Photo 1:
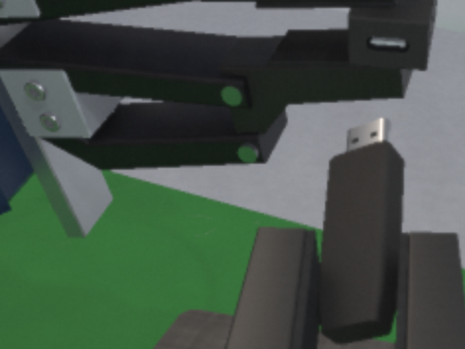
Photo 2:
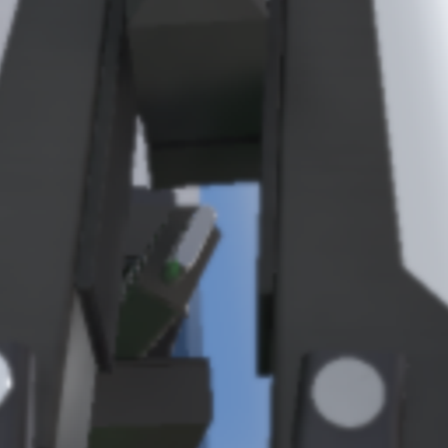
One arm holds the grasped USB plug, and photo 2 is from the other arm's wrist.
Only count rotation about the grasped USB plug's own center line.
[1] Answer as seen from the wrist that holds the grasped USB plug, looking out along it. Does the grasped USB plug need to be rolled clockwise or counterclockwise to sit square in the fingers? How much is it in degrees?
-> clockwise, 28°
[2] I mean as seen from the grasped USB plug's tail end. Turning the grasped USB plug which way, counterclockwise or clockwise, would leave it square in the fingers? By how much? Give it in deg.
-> clockwise, 28°
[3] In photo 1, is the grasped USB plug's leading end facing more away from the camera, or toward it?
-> away
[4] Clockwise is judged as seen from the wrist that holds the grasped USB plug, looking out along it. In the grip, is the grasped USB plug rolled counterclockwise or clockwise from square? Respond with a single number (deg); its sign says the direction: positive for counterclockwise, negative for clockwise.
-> 28
